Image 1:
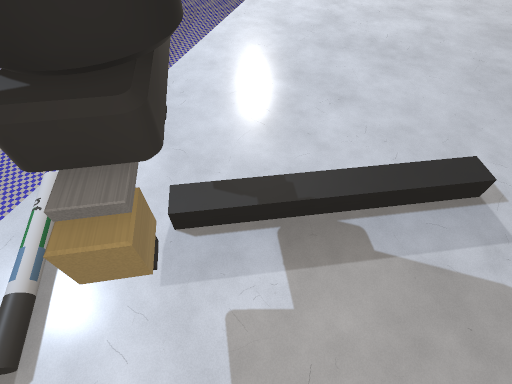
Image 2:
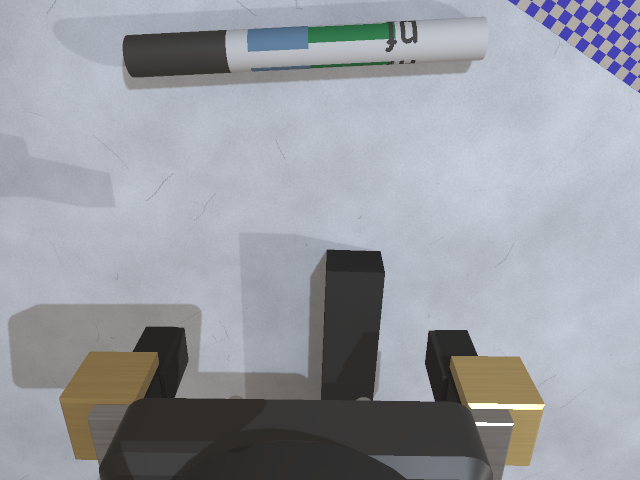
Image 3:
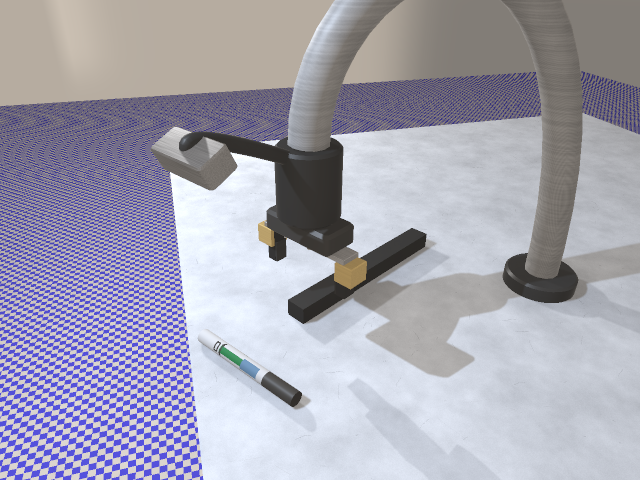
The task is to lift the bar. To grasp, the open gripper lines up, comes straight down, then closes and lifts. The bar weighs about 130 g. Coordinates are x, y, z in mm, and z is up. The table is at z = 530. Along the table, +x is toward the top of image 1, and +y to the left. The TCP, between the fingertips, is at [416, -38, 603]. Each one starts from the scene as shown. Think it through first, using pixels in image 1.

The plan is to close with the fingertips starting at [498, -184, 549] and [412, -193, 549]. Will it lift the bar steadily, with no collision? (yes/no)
Open fingertips: [356, 144] and [397, 231]
Their height above the table: 19 mm
Way in: clear.
The fingers overlap it by 3 mm from their tips.
Width at the pads: 25 mm
Once gripped, the pads press on it head-on.
Weight: about 130 g
Center of mass: [332, 191], 32 mm horizontally from the middle of where it's gripped
The pads can hold that.
Answer: yes

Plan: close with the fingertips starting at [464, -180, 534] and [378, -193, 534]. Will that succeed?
Open fingertips: [355, 185] and [404, 287]
Their height above the table: 4 mm
Way in: a finger hits the bar at [352, 171].
Answer: No

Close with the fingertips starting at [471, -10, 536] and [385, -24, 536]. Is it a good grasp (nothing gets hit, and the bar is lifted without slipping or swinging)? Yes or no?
Open fingertips: [154, 176] and [145, 275]
Their height above the table: 6 mm
Way in: clear.
Between the pads: nothing. They close 9 mm to the side of it.
Answer: No

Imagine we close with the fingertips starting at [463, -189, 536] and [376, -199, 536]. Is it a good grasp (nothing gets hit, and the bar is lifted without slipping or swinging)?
Open fingertips: [367, 185] and [414, 289]
Their height above the table: 6 mm
Way in: a finger hits the bar at [364, 172].
Answer: No
